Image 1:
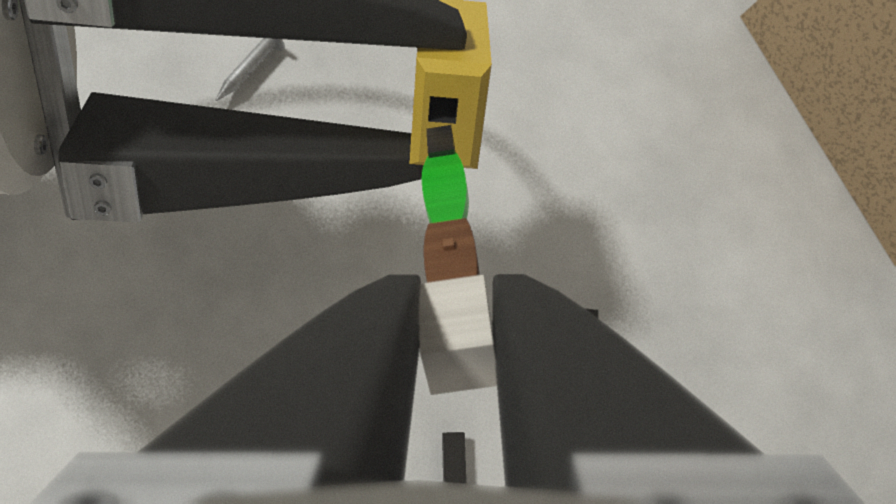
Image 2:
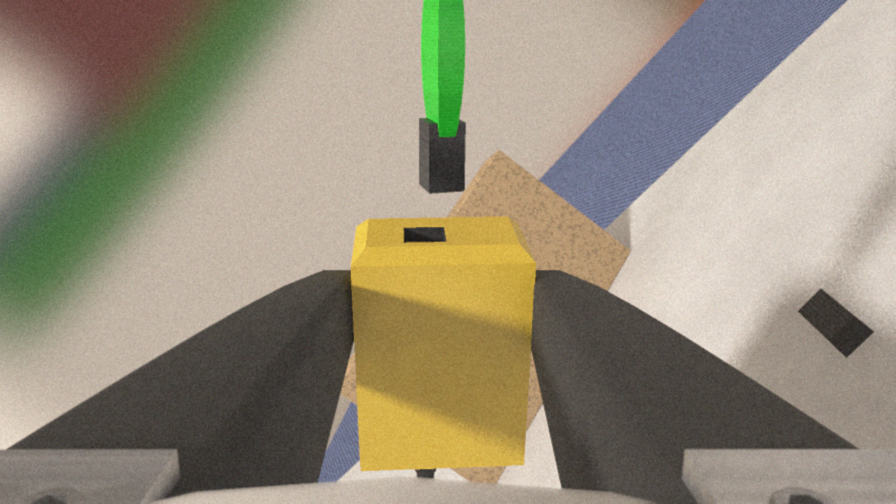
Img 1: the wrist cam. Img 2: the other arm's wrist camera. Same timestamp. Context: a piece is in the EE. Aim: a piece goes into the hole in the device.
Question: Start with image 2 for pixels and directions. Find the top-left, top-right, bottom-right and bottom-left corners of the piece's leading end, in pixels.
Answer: [419, 185], [453, 183], [464, 191], [428, 194]
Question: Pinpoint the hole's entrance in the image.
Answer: [424, 234]
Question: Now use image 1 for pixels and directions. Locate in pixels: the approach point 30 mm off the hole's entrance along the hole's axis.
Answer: [440, 177]
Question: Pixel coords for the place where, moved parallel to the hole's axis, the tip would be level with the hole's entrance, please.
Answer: [441, 120]
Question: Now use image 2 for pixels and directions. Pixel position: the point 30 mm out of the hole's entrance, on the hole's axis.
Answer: [423, 52]
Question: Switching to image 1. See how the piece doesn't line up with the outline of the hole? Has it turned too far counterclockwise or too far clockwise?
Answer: counterclockwise
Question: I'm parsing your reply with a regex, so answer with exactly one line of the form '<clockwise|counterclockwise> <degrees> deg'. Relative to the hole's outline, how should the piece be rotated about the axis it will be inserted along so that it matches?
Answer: clockwise 13 deg
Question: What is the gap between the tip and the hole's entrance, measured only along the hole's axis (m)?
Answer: 0.0082 m
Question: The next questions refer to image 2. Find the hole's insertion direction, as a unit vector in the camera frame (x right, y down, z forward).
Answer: [-0.01, 0.92, 0.38]
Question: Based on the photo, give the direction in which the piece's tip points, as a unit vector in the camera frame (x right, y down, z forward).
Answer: [-0.01, 0.95, 0.32]
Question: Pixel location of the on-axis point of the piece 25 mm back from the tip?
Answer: [442, 30]
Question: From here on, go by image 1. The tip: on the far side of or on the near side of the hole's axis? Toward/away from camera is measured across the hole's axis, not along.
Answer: Far side
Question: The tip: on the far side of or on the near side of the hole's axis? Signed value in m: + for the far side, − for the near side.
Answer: 0.0028
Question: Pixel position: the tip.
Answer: [440, 136]
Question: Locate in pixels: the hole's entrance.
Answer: [443, 110]
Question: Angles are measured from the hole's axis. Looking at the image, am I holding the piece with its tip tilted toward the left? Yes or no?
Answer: Yes
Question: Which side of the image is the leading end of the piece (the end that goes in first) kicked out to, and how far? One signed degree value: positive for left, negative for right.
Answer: 4°
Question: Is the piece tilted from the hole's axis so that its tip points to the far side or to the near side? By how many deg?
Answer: Near side, 1 degree
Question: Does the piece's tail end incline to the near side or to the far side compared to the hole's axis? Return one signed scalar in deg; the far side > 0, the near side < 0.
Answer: 1
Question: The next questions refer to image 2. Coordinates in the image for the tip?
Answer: [441, 188]
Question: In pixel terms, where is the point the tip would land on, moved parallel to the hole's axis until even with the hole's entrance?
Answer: [441, 234]
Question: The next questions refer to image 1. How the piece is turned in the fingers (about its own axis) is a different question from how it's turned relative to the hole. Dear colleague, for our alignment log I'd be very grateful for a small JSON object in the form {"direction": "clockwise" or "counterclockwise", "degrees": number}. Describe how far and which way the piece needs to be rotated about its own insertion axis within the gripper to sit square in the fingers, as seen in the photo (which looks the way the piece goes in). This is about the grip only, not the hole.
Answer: {"direction": "clockwise", "degrees": 8}
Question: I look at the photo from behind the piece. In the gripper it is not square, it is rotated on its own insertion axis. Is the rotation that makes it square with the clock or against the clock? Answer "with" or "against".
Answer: with
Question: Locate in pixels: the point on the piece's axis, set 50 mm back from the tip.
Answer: [452, 274]
